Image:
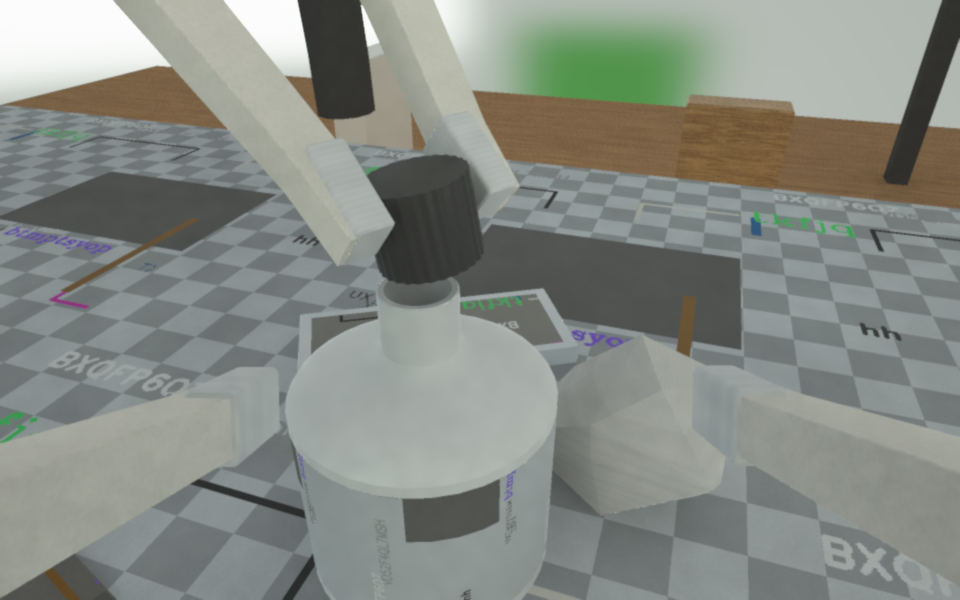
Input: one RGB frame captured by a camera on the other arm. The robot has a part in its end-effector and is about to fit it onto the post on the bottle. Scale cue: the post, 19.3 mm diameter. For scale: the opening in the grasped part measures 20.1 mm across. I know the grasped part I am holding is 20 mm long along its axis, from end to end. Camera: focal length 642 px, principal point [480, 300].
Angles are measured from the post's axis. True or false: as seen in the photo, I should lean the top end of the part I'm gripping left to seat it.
False
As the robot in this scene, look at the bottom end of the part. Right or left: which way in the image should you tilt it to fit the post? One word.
left
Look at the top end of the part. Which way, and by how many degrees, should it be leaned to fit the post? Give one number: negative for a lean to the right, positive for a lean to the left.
-10°
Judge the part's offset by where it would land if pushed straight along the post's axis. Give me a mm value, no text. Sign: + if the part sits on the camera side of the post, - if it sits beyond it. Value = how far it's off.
-2.3
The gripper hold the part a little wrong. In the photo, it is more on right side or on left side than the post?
Right side
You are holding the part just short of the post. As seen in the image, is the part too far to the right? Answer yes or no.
Yes
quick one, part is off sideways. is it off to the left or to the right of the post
to the right
